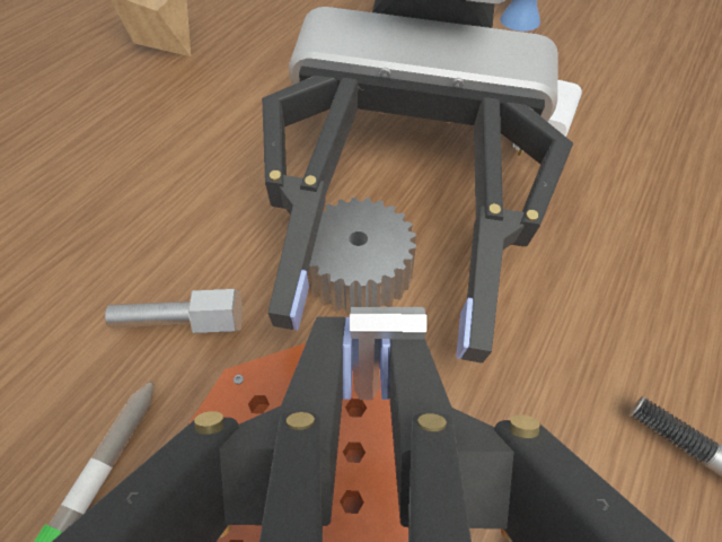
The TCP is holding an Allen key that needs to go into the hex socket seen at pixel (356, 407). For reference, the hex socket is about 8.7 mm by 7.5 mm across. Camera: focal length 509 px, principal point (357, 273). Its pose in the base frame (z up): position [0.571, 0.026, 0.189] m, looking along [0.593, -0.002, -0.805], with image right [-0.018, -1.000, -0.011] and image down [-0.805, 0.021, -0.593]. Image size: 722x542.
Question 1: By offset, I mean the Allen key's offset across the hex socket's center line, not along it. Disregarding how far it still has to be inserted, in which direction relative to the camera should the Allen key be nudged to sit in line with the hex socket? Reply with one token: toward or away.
away
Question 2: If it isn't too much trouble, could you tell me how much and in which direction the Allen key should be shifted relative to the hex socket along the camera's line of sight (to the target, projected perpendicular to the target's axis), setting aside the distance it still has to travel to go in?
10.5 mm away from the camera
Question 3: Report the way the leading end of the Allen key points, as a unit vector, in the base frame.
[0.00, 0.00, -1.00]
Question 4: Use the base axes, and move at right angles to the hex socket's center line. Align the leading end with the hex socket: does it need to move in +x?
Yes
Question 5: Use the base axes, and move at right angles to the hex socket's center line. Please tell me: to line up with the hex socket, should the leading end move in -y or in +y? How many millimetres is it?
+y, 3.5 mm
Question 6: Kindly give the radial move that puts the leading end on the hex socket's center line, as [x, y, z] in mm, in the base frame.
[10.5, 3.5, 0.0]
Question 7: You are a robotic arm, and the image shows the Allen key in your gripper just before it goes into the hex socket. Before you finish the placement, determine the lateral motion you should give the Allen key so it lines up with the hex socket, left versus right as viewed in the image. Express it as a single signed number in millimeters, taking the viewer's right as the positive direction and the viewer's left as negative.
-3.6 mm
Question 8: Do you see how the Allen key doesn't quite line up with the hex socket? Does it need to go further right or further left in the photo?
It needs to go further left.
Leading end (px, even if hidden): (366, 390)
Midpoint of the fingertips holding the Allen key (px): (366, 341)
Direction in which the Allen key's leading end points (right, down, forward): [0.01, 0.59, 0.81]
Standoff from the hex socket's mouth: 40.4 mm
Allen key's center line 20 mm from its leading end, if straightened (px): (366, 360)
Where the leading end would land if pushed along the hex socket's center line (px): (365, 434)
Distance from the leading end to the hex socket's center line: 11.1 mm
